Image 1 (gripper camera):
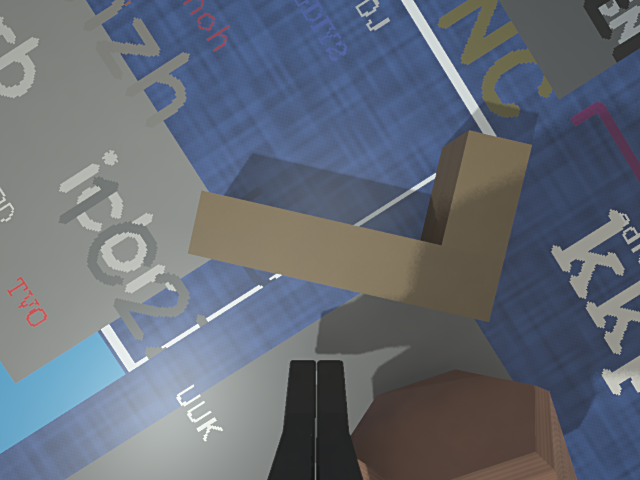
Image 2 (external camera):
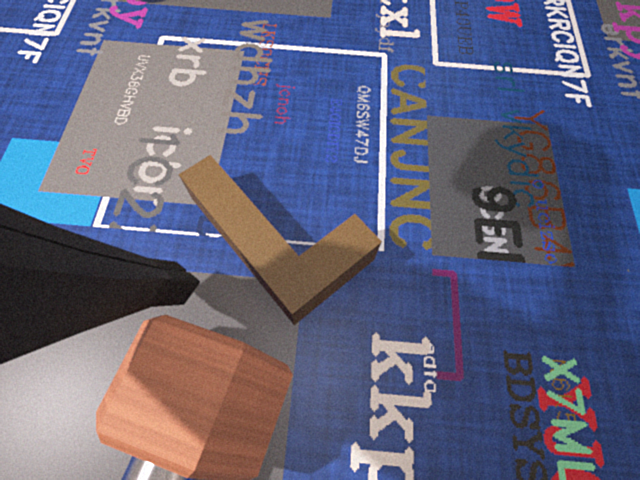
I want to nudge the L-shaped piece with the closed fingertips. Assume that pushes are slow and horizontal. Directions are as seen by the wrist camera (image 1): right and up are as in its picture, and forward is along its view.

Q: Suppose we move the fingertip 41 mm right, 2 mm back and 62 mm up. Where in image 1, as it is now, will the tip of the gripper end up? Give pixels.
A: (447, 178)

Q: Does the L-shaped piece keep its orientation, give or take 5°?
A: No.

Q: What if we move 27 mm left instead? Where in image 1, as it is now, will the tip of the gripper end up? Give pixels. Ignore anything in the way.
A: (232, 376)
